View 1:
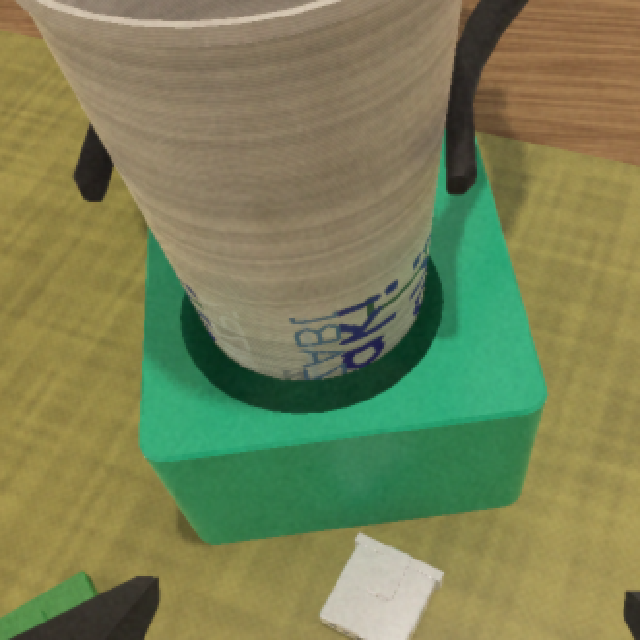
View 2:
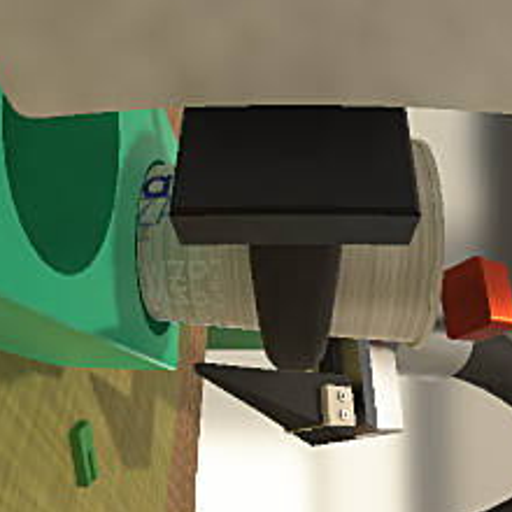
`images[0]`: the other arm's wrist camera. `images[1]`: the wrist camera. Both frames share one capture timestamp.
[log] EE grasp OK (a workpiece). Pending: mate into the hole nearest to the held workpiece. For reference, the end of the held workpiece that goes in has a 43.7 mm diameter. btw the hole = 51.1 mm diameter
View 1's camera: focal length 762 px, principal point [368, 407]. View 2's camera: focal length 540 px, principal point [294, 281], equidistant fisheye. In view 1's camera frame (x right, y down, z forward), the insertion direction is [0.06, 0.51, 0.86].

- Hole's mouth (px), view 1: [311, 300]
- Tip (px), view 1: [311, 286]
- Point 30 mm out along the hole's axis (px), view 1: [288, 181]
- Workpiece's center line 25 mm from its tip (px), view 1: [293, 190]
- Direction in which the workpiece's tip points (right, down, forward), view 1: [0.06, 0.51, 0.86]
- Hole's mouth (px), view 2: [160, 247]
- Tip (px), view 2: [158, 243]
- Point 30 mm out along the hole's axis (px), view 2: [264, 247]
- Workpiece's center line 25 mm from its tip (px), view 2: [246, 242]
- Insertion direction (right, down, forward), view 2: [-1.00, 0.00, 0.00]
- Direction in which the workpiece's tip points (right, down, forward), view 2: [-1.00, 0.00, 0.00]
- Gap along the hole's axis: 0.2 mm
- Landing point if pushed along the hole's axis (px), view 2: [158, 243]
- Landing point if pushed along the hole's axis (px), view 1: [312, 287]
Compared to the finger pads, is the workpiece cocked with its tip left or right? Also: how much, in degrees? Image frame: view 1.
0 deg
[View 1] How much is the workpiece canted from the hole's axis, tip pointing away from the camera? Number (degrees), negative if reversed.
0
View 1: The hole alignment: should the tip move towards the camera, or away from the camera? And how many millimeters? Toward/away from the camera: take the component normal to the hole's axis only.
3.2 mm towards
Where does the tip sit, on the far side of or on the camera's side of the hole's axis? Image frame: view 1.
Far side
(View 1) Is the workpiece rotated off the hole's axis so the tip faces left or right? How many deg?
0 deg
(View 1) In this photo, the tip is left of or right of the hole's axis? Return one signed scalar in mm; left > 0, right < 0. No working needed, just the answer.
-0.6
